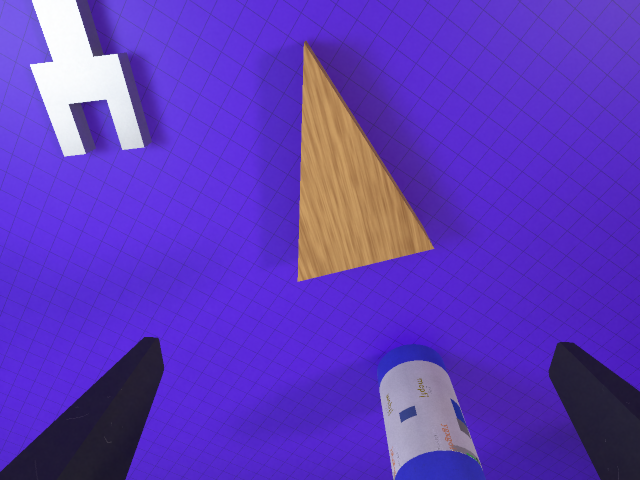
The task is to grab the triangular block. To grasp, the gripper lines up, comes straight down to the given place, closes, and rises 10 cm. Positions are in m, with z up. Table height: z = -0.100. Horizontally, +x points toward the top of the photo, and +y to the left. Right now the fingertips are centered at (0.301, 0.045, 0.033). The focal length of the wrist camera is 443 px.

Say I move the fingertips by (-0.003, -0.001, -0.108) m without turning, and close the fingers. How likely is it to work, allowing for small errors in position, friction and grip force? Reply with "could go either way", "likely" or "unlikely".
could go either way
